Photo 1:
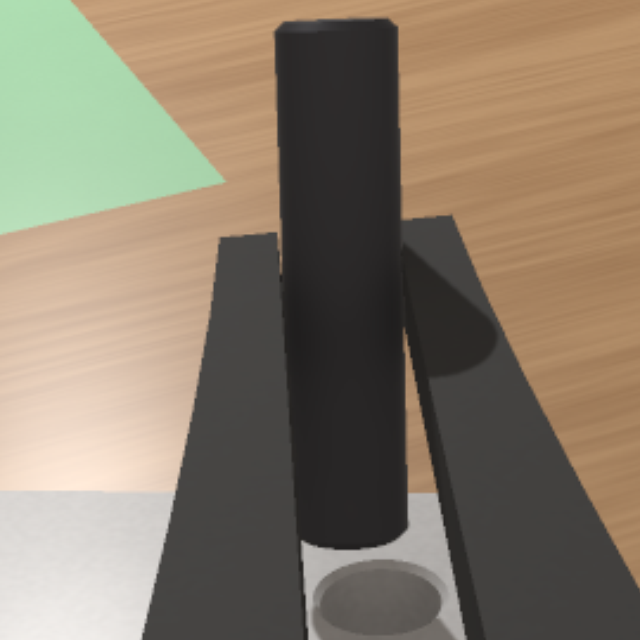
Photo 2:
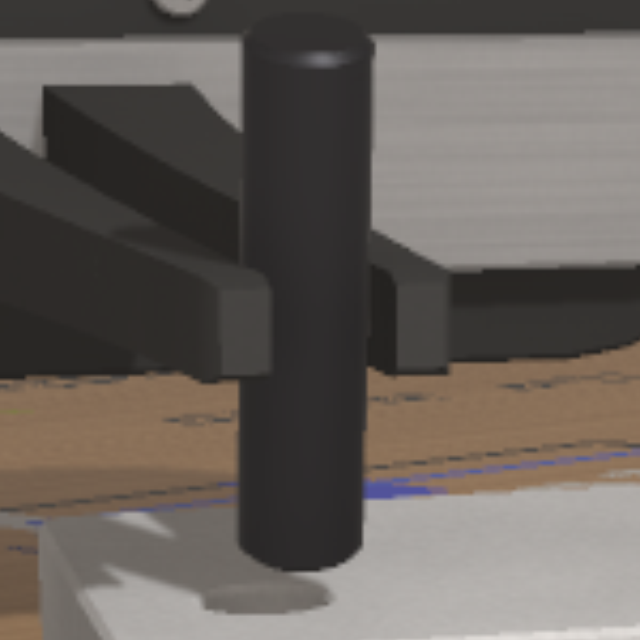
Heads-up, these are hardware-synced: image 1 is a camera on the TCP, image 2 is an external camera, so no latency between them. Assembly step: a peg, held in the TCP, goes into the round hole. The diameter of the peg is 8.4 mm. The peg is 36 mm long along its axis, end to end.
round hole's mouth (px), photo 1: (380, 596)
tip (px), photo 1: (349, 534)
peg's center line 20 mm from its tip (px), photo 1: (342, 258)
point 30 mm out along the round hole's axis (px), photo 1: (364, 204)
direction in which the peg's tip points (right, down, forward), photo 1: [0.04, 0.98, 0.18]
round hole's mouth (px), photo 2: (264, 598)
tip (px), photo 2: (300, 547)
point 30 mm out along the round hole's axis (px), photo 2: (248, 153)
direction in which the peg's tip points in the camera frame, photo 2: [-0.07, 0.85, 0.53]
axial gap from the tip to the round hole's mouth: 3.8 mm
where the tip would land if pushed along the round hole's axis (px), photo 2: (301, 603)
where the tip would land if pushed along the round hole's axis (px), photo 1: (351, 579)

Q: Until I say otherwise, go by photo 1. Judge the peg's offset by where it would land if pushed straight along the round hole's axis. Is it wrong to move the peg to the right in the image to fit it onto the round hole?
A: No

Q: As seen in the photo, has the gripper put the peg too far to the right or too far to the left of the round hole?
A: It has put it too far to the left.

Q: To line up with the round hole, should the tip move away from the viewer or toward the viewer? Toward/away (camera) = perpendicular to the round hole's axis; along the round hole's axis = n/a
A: toward

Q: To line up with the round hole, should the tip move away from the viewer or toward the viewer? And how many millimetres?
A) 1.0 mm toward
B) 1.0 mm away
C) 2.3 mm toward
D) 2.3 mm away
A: C

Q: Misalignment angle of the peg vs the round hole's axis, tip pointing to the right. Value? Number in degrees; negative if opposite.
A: -1.1

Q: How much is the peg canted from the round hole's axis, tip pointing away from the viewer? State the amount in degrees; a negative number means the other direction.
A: -14.5

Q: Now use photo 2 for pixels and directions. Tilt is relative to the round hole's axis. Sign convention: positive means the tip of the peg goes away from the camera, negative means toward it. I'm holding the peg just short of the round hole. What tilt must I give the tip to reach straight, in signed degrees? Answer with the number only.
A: -14.4

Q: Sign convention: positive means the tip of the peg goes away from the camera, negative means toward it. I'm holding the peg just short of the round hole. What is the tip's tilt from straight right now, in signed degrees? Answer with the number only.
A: 14.4

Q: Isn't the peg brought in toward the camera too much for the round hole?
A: Yes

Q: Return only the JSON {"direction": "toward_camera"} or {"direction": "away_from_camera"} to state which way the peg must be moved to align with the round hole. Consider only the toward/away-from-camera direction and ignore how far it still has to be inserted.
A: {"direction": "away_from_camera"}
